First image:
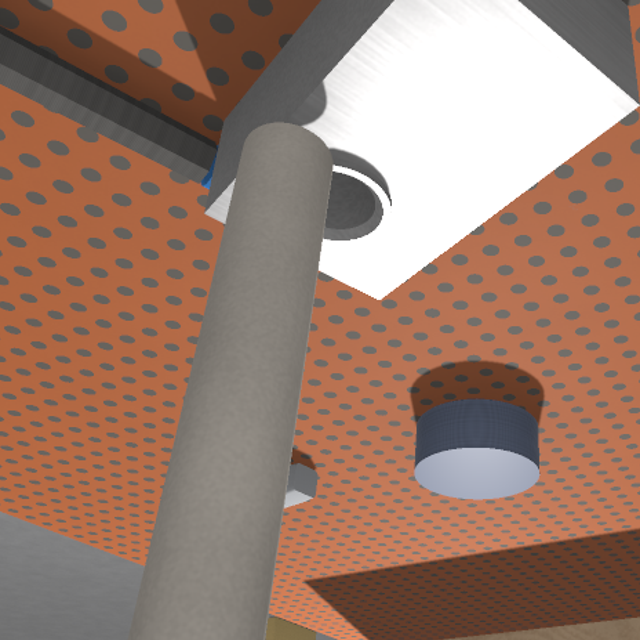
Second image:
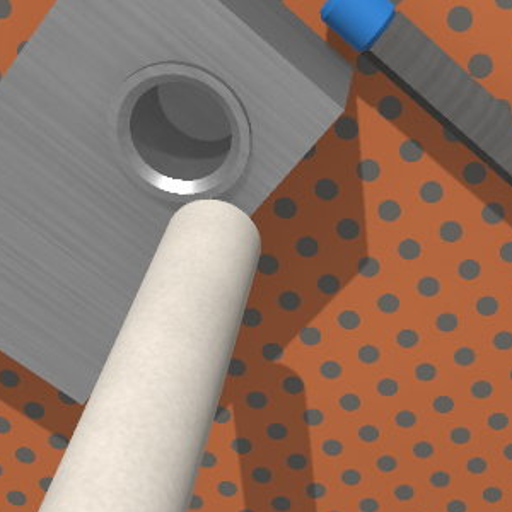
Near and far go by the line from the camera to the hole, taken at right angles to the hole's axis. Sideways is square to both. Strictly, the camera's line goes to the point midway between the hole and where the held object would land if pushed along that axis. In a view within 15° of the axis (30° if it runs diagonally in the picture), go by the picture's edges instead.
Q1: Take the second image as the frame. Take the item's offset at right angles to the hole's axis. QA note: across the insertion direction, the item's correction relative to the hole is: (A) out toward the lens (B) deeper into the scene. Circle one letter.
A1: A
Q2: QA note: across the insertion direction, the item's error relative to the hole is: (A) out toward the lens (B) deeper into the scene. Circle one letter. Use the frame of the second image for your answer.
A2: B
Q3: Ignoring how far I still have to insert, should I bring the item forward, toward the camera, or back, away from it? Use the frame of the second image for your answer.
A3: I should bring it forward.
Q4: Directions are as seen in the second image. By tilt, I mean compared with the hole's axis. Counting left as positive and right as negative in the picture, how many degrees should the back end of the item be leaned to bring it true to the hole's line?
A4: 2°
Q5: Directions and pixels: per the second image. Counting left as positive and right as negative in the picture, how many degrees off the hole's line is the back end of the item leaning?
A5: -2°
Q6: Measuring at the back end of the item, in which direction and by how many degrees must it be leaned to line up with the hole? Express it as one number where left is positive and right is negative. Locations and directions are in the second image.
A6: +2°
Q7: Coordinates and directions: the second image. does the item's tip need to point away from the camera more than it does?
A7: yes
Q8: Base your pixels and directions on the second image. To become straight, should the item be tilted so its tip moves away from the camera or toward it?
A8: It should be tilted so its tip moves away from the camera.
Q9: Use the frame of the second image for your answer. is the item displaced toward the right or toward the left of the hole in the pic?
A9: toward the right
